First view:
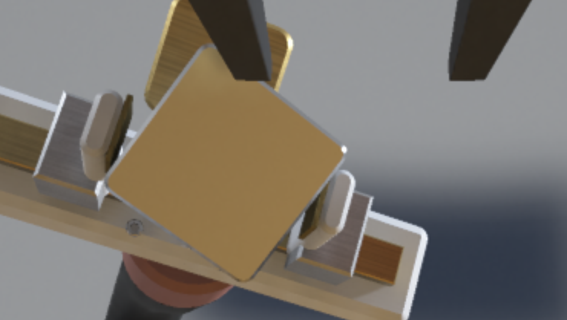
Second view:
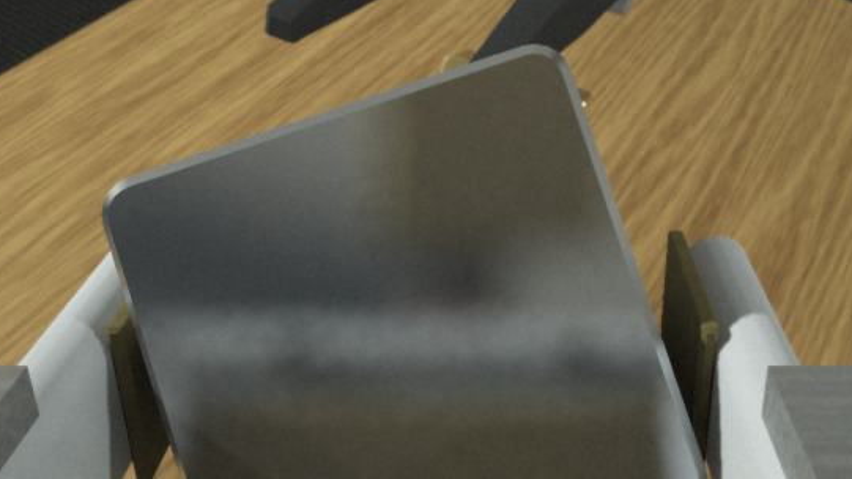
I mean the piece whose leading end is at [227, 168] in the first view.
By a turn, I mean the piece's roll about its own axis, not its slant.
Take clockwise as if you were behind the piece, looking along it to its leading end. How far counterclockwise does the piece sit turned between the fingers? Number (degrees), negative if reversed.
+18
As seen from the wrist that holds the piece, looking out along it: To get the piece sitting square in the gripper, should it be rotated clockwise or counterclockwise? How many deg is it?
clockwise, 18°
